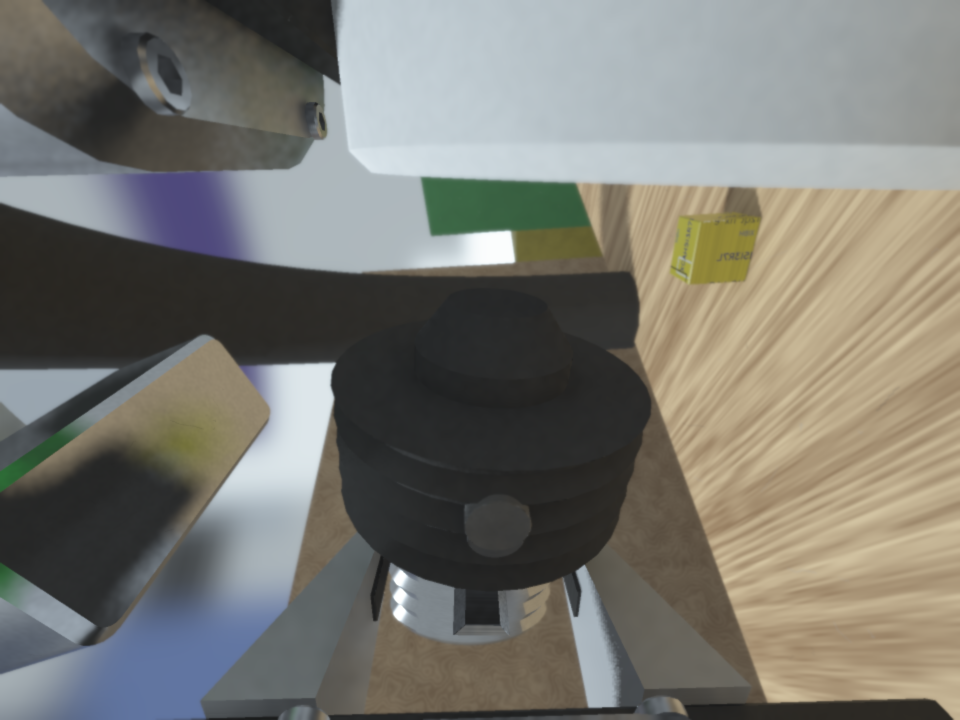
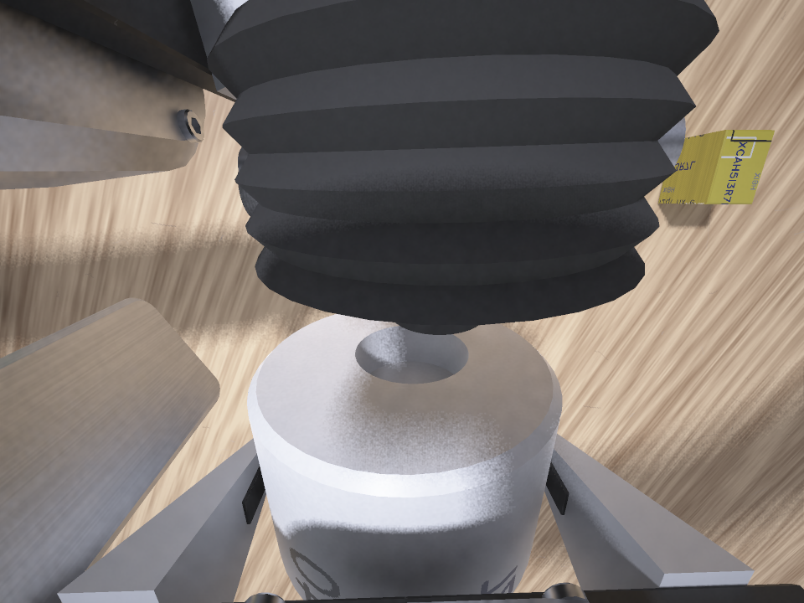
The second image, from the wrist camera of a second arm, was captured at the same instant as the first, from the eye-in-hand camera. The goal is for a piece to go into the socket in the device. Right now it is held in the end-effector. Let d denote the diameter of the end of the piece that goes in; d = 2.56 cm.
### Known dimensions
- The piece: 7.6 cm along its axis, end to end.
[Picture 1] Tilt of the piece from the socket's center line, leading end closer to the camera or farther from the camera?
farther

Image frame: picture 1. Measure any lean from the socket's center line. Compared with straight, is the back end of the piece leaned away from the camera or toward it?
Toward the camera

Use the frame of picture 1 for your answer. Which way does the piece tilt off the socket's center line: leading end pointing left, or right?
right

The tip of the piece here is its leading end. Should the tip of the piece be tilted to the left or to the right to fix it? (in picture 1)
The tip should be tilted to the left.
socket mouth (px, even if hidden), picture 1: [645, 175]
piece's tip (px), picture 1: [497, 301]
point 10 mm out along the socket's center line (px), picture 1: [631, 253]
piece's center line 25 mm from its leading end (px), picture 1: [485, 433]
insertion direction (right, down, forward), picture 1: [0.02, -0.89, -0.45]
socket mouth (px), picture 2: [411, 349]
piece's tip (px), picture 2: [437, 310]
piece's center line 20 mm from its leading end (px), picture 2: [439, 181]
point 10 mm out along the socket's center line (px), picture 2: [411, 311]
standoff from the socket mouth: 18.1 mm
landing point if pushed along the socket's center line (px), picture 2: [433, 400]
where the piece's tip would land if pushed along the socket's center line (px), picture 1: [502, 172]

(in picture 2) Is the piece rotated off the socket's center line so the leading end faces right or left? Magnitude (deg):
1.0° right

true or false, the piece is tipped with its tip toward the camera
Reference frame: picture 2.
false

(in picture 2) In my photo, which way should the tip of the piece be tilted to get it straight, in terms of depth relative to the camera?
Toward the camera
